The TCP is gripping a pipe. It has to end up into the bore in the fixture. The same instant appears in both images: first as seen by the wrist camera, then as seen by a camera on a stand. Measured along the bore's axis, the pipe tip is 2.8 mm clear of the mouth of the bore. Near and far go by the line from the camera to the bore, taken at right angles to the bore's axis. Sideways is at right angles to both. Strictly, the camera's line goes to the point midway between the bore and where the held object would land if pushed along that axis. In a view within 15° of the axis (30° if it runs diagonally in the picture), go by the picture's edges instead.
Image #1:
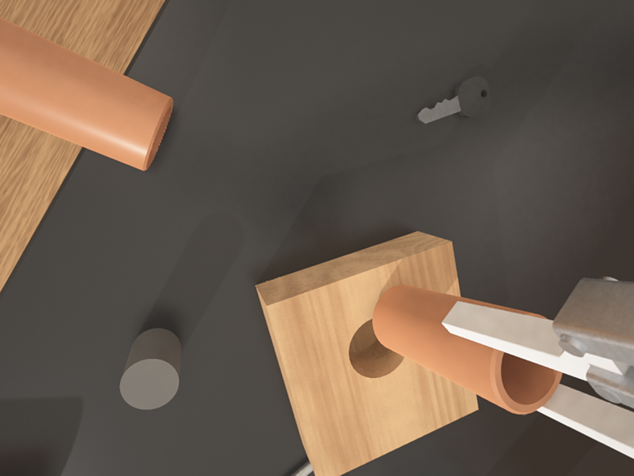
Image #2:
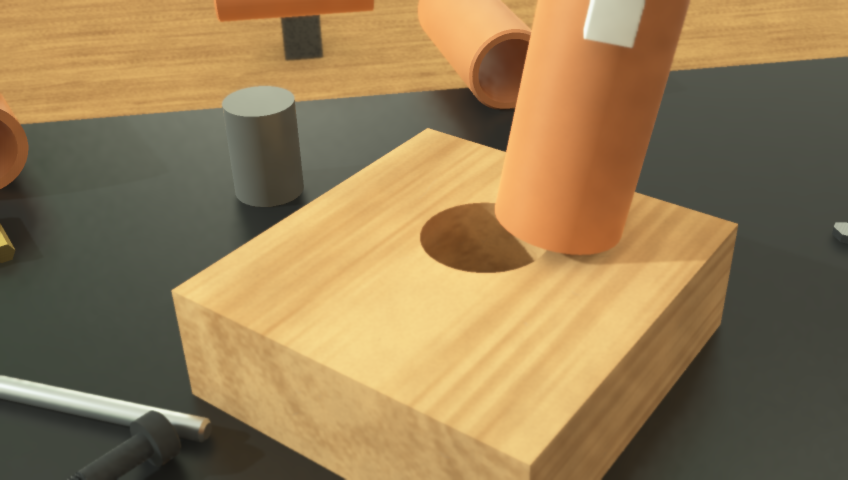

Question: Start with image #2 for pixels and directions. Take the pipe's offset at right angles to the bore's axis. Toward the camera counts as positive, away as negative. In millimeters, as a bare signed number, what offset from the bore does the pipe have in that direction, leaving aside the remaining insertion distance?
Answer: -3.9
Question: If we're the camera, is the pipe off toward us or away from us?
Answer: away from us
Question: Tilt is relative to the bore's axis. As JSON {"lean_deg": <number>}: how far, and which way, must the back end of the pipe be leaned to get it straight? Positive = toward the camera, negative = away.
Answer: {"lean_deg": 2.8}
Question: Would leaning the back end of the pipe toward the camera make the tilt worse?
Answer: No
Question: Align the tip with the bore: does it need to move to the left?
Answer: Yes
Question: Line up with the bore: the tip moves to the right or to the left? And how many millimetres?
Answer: 17.2 mm left
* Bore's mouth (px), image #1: (379, 347)
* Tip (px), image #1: (401, 317)
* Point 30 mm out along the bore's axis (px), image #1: (412, 380)
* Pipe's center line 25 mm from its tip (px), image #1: (436, 330)
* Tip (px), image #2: (558, 219)
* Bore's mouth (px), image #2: (484, 236)
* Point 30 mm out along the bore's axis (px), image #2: (486, 121)
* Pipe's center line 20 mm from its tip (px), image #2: (577, 143)
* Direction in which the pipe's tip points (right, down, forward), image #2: [-0.15, 0.84, 0.52]
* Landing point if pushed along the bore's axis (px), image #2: (557, 229)
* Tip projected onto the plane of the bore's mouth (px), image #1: (398, 315)
